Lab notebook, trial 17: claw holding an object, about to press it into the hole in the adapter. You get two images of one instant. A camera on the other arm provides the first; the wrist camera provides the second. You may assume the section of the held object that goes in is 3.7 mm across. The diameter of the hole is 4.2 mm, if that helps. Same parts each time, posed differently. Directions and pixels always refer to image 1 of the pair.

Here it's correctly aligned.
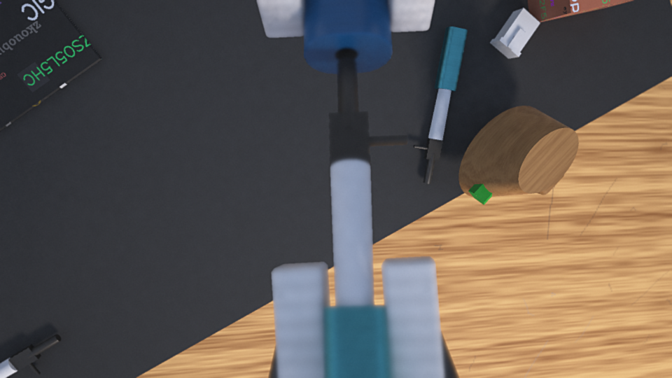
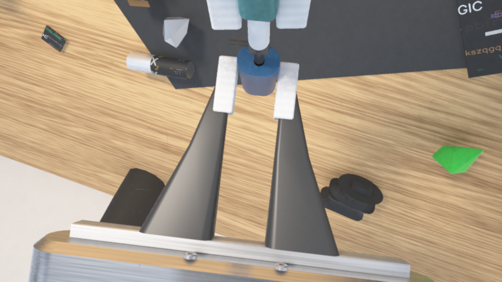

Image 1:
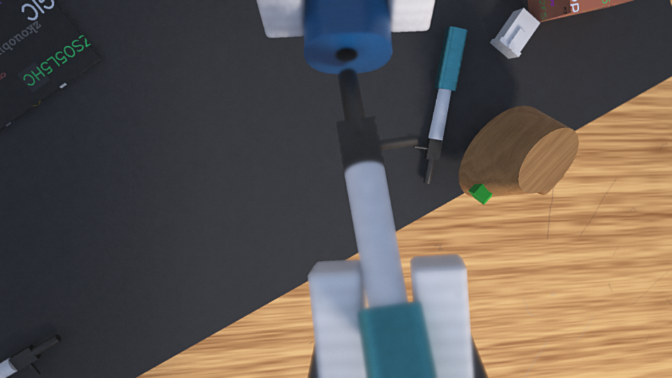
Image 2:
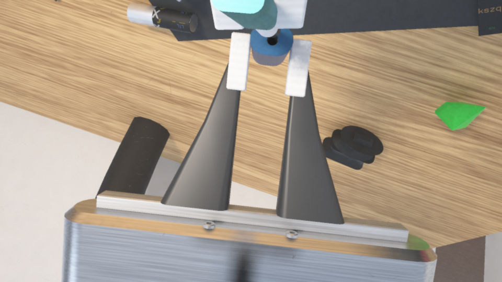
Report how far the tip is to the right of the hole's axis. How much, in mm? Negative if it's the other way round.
0
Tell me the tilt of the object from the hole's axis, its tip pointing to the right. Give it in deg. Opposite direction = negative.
-6
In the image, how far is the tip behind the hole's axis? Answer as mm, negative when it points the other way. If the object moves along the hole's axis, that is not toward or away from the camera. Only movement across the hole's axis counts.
2
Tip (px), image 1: (347, 74)

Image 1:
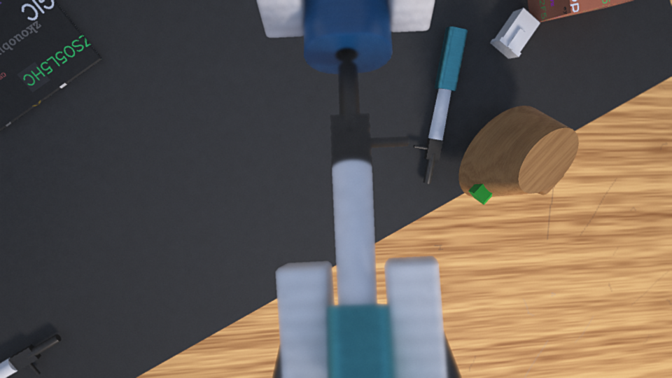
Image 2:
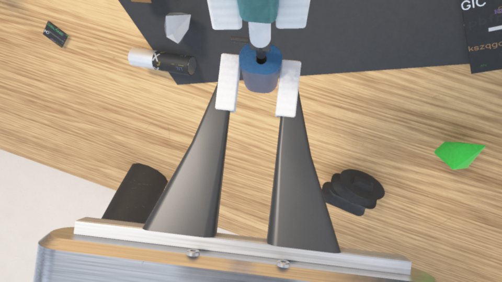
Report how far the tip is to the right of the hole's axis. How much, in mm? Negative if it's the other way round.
0
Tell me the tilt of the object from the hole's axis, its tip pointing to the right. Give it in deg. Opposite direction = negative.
0
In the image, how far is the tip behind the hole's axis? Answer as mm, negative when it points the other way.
1
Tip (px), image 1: (347, 66)
